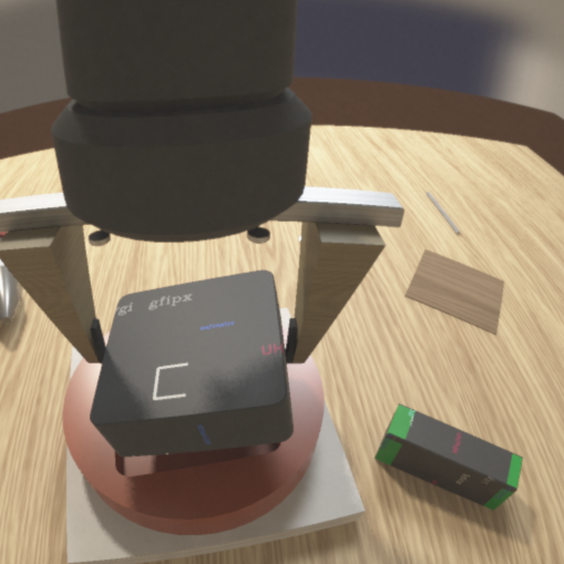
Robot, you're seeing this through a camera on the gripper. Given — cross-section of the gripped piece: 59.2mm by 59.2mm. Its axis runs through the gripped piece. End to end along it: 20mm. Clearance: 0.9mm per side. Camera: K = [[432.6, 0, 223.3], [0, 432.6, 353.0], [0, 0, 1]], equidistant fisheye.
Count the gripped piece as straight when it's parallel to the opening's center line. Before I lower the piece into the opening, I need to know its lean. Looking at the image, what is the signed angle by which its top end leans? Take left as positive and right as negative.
9.9°
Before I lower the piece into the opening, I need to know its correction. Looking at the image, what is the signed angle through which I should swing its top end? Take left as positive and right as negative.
-9.9°
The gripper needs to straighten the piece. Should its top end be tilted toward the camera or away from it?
toward
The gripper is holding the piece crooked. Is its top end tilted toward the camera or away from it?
away
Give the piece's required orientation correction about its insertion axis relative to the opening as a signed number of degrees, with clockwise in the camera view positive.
-10.6°
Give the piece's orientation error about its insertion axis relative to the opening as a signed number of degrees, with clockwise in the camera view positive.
10.6°
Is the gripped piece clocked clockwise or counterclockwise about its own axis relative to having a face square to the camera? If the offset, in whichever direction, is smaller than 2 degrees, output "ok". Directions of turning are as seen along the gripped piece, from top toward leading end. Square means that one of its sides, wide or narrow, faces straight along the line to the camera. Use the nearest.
Clockwise
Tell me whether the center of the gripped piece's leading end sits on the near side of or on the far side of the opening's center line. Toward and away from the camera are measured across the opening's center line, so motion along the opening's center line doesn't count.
Near side
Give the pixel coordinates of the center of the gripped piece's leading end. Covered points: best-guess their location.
(203, 377)
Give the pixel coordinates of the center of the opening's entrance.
(188, 396)
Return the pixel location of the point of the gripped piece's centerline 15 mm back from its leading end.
(191, 349)
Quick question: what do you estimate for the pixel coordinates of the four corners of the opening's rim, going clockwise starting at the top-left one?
(112, 352), (248, 329), (284, 449), (116, 478)
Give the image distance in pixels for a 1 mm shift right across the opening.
2.6
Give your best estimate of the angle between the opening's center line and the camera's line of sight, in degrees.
36.1 degrees
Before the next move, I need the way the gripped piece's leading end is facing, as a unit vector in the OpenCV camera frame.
[0.22, 0.65, 0.73]
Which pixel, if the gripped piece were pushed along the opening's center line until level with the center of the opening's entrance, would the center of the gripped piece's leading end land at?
(207, 405)
